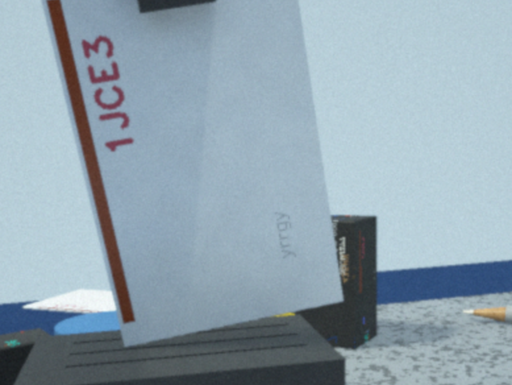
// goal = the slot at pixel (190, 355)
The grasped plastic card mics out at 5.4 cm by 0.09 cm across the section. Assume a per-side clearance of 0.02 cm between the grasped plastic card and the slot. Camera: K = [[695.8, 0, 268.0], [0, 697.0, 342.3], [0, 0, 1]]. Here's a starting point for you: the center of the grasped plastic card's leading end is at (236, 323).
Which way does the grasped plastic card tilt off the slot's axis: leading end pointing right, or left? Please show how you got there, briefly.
Leading end at (236, 323)
50 mm back along its center line: (194, 108)
If it were straight, that would be at (223, 105)
The difference has a component of 29.6 px left
At about 4.5 px/mm, that's 29.6 / 4.5 = 6.6 mm
Its tail end leans asin(6.6 / 50) = 8° that way, so its leading end points right
Final answer: right
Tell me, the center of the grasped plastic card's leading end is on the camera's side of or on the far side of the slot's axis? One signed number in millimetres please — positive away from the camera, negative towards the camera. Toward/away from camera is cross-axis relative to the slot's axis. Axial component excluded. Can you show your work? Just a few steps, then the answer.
Leading end at (236, 323), slot at (190, 355)
Gap along the axis ≈ 3.6 mm
Pushed straight in, it lands at (236, 338)
Its miss has a component of 14.0 px away from the camera
Scale that way ≈ 1.16 px/mm
Offset = 14.0 / 1.16 = 12.1 mm
Final answer: 12.1
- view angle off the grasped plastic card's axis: 77 deg
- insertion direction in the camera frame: [0.04, 0.96, 0.27]
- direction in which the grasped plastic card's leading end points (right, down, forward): [0.17, 0.95, 0.27]
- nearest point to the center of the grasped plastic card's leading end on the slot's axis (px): (188, 339)
